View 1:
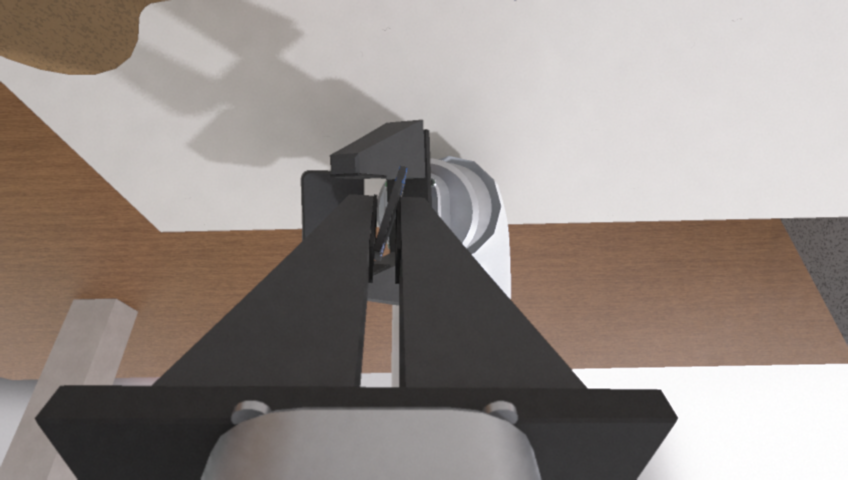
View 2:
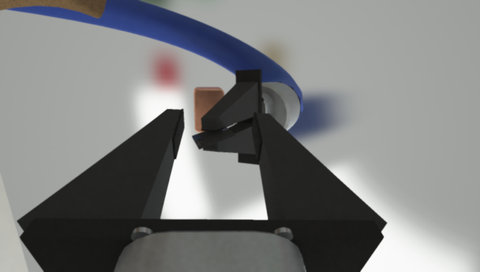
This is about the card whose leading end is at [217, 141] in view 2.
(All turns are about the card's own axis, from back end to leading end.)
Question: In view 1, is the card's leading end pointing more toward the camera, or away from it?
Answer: away
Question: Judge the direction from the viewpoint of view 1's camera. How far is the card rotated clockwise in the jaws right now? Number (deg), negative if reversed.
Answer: +15.6
